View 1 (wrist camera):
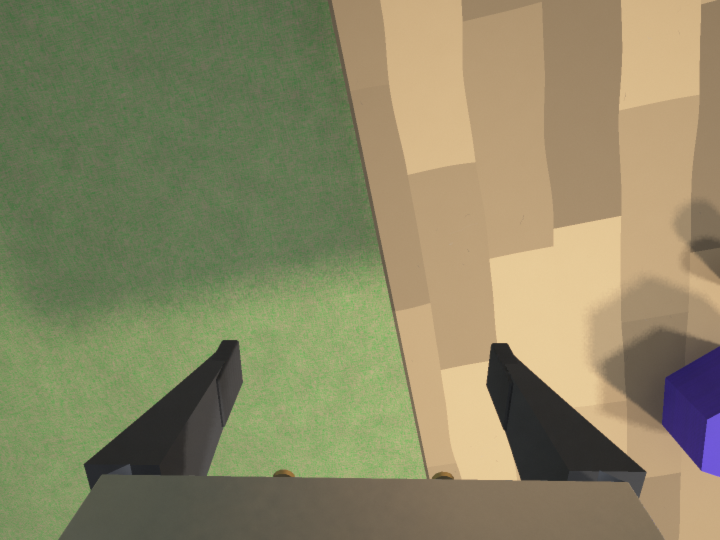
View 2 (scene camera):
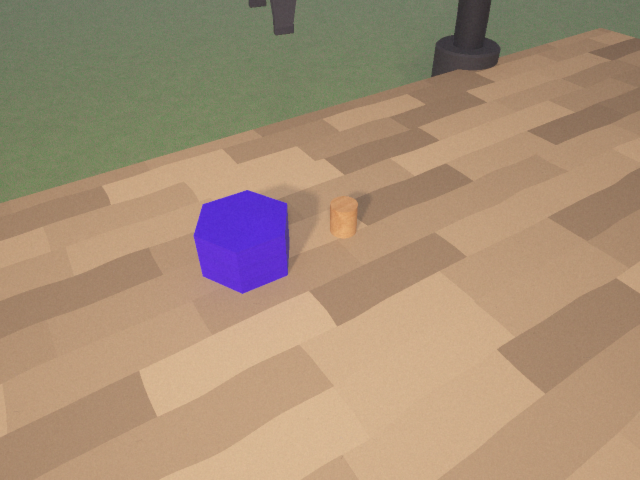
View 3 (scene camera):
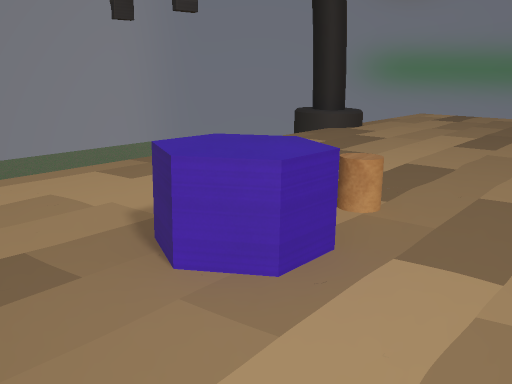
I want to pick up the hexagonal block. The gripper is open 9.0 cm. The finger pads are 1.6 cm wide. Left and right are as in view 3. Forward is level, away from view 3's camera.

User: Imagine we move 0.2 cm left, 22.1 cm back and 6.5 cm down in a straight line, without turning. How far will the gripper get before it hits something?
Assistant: All the way
